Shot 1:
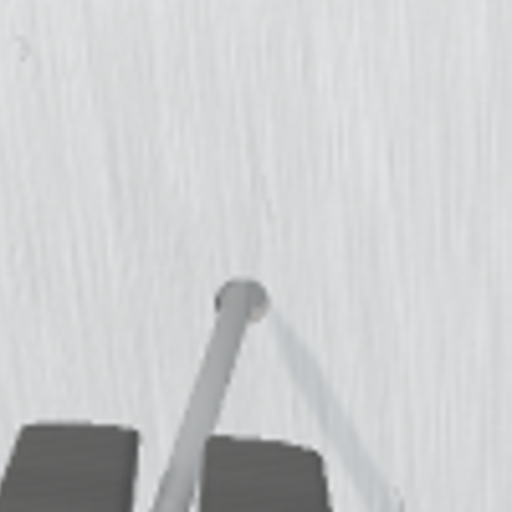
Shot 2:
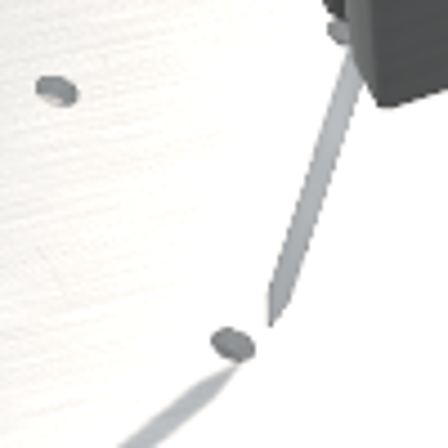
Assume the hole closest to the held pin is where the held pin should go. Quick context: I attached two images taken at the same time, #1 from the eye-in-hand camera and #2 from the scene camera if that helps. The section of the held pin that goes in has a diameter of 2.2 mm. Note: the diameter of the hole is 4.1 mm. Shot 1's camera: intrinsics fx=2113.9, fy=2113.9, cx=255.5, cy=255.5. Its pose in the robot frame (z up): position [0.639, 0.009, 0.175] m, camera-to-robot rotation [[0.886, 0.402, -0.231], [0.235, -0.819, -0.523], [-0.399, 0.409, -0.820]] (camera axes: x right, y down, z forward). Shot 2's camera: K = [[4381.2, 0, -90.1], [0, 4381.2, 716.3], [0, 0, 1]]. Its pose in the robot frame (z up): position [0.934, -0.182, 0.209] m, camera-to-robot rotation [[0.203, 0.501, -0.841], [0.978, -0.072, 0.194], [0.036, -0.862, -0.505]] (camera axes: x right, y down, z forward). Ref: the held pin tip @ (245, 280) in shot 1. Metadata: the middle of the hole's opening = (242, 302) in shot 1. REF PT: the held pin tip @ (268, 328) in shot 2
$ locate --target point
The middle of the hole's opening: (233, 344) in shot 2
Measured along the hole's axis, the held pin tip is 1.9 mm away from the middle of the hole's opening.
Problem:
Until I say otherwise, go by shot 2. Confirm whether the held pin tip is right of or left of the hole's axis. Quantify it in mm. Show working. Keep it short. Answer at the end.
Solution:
Tip at (268, 328), hole at (233, 344)
Gap along the axis ≈ 1.9 mm
Pushed straight in, it lands at (262, 342)
Its miss has a component of 25.4 px right
Scale that way ≈ 11.49 px/mm
Offset = 25.4 / 11.49 = 2.2 mm
Final answer: Right, 2.2 mm
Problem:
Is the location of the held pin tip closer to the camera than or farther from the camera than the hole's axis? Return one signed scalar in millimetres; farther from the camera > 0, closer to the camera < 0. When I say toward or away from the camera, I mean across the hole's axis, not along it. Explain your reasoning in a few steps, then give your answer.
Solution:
Shot 2: tip at (268, 328), hole at (233, 344)
Shot 1: tip at (245, 280), hole at (242, 302)
Let g be the gap along the axis, d the offset away from shot 2's camera, and s the offset to the right in shot 2
s ≈ 2.2 mm
In shot 2 it looks 2.5 mm out along the axis: 0.74 g + 0.68 d = 2.5
In shot 1 it looks -1.6 mm out along the axis: 0.44 g - 0.59 d - 0.68 s = -1.6
Solving: g = 1.9 mm, d = 1.6 mm
Final answer: 1.6
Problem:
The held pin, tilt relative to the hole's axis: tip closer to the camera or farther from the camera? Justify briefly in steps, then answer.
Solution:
Tip at (268, 328)
20 mm back along its center line: (329, 144)
If it were straight, that would be at (339, 163)
The difference has a component of 15.2 px farther from the camera
At about 7.73 px/mm, that's 15.2 / 7.73 = 2.0 mm
Its rear end leans asin(2.0 / 20) = 6° that way, so its tip points closer to the camera
Final answer: Closer
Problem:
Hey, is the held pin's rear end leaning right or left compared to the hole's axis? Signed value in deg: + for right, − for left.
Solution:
-4
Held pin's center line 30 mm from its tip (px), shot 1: (180, 479)
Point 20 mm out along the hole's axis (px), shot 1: (237, 432)
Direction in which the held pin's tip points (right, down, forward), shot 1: [0.13, -0.40, 0.91]
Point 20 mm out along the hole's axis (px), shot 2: (302, 181)
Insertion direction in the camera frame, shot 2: [-0.23, 0.62, 0.75]
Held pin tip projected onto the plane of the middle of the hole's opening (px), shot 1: (246, 269)
